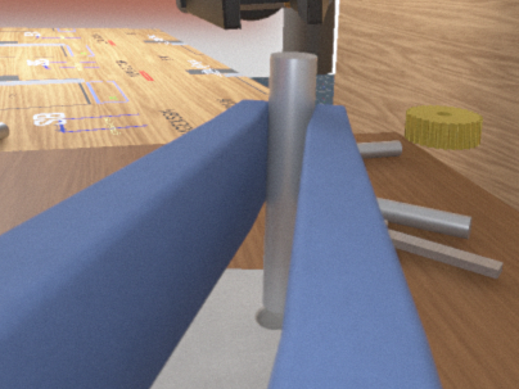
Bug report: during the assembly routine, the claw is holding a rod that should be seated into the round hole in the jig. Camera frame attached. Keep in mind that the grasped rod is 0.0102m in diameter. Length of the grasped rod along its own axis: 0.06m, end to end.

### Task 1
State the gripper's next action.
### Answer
Move the rod 1.2 mm to the left and 3.6 mm further from the camera. Then push it straight in.
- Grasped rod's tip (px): (283, 300)
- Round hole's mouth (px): (278, 315)
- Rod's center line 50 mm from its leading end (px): (292, 97)
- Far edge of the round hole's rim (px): (278, 303)
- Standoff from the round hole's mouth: 6.4 mm
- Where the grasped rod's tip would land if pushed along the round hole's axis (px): (282, 324)
